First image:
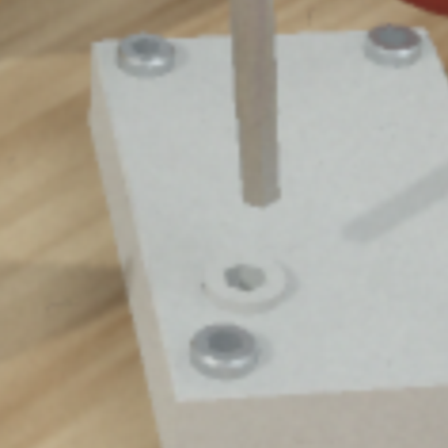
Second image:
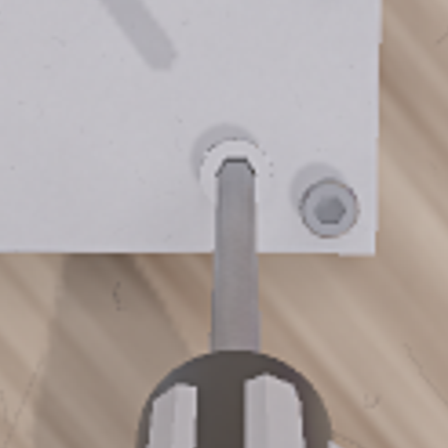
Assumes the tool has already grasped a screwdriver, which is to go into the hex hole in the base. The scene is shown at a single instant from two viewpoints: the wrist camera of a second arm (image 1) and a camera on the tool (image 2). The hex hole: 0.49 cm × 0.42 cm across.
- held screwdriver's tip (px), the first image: [260, 197]
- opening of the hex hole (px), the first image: [245, 277]
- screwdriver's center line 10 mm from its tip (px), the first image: [256, 113]
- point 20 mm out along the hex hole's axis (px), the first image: [259, 111]
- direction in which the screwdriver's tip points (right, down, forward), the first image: [0.06, 0.77, 0.63]
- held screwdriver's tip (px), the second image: [236, 177]
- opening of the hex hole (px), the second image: [235, 175]
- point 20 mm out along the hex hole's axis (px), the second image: [235, 196]
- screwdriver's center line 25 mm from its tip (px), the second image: [235, 234]
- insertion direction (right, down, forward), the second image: [0.07, -0.18, 0.98]
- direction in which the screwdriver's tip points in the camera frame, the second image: [0.07, -0.29, 0.96]
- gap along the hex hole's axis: 9.8 mm
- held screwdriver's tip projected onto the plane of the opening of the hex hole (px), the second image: [236, 167]
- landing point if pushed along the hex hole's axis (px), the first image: [254, 277]
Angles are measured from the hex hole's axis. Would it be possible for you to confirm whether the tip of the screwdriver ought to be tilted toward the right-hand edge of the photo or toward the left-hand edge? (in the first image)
It ought to be tilted toward the left-hand edge.
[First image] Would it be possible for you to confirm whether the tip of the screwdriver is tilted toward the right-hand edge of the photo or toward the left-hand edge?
It is tilted toward the right-hand edge.
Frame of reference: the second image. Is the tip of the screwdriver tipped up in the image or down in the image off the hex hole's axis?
up
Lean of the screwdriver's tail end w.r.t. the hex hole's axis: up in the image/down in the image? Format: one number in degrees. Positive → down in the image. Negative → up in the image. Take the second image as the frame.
+6
